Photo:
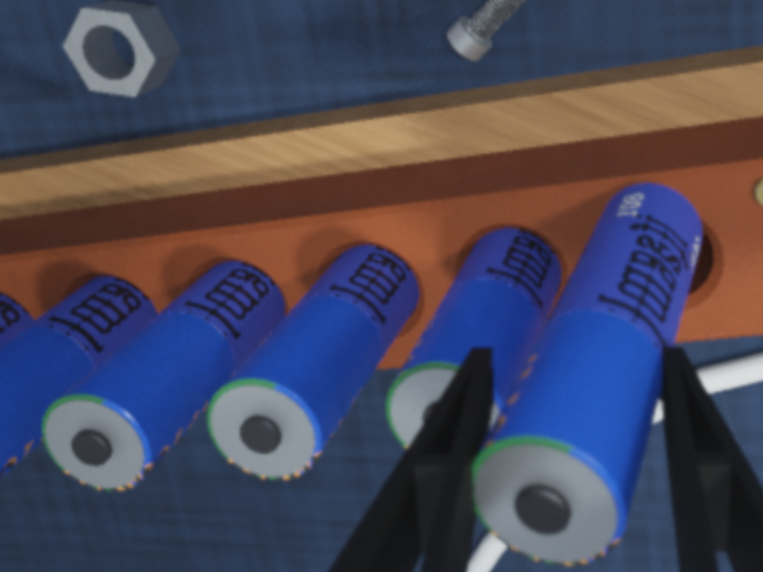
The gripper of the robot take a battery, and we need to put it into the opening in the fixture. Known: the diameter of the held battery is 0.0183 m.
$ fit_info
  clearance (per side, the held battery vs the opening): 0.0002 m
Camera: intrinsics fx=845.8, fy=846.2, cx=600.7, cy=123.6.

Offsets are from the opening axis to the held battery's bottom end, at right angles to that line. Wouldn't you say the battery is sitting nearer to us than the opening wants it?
Yes
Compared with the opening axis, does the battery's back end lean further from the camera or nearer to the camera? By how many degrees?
further, 3.8°
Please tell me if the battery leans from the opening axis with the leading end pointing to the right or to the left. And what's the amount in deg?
right, 5.9°
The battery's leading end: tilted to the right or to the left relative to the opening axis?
right
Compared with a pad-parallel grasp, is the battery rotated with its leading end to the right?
yes
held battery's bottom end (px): [651, 228]
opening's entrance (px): [662, 260]
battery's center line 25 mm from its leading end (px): [622, 305]
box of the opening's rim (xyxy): [612, 214, 713, 305]
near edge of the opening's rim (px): [669, 215]
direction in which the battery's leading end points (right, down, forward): [0.24, -0.36, 0.90]
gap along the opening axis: 2.5 mm
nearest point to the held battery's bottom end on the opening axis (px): [662, 267]
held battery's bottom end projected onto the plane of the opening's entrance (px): [652, 222]
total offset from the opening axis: 7.9 mm
